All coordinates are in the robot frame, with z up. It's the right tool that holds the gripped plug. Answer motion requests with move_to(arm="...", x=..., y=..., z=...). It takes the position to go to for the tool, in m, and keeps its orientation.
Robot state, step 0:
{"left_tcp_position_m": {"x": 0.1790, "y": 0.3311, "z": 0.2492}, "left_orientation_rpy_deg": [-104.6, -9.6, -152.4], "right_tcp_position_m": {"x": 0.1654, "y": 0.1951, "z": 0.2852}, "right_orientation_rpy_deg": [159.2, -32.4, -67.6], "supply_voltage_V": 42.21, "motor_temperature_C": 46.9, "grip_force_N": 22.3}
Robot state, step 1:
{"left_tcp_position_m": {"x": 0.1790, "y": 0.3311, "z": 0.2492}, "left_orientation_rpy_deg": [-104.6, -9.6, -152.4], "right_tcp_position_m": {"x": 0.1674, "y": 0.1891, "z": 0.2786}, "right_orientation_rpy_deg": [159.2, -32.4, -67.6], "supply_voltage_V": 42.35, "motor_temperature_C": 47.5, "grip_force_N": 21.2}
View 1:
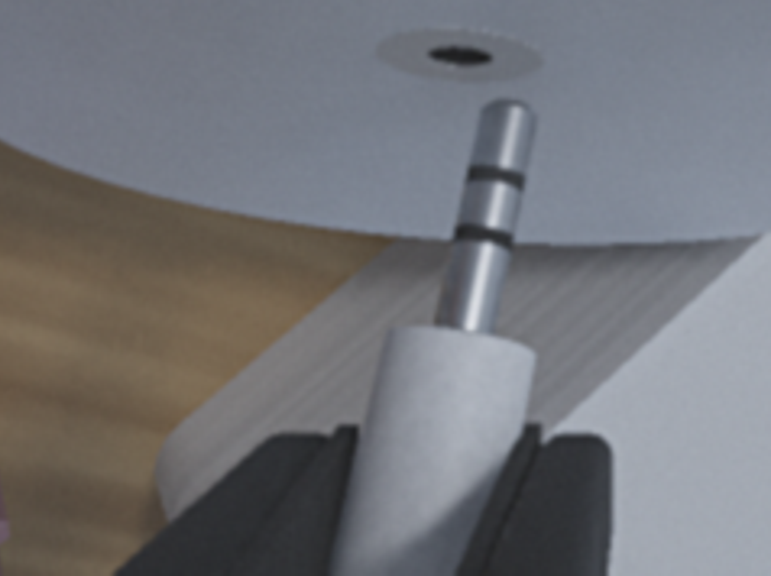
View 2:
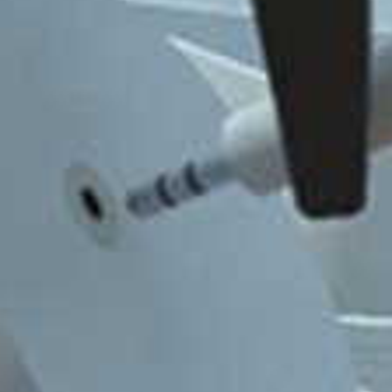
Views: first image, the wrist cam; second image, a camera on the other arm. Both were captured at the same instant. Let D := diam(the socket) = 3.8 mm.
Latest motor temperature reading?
47.5 C
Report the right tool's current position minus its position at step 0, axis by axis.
{"x": 0.0020, "y": -0.0060, "z": -0.0066}
